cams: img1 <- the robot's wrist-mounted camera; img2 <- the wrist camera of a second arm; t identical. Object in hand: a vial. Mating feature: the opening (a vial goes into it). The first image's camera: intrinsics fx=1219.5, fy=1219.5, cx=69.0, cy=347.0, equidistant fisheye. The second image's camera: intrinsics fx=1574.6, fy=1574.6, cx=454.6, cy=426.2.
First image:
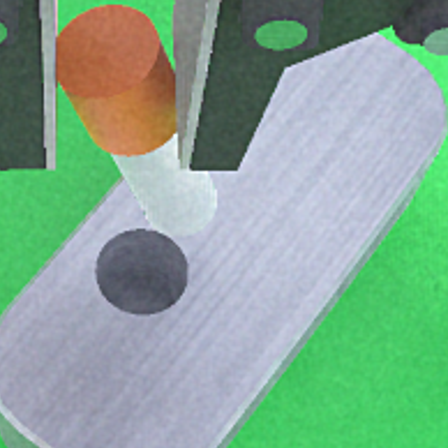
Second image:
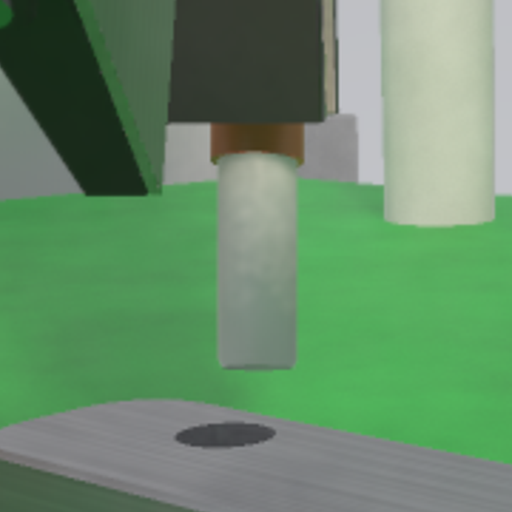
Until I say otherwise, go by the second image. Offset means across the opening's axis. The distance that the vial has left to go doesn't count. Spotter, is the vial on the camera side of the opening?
Yes
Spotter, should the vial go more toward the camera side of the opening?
No
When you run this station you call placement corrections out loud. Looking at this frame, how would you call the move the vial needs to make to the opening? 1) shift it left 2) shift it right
1
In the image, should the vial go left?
Yes
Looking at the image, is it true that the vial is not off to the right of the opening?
No
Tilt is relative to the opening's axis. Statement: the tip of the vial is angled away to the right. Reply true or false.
false
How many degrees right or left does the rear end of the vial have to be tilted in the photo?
2° left.
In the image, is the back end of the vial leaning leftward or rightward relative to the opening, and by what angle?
Rightward, 2°
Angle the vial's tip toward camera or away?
away
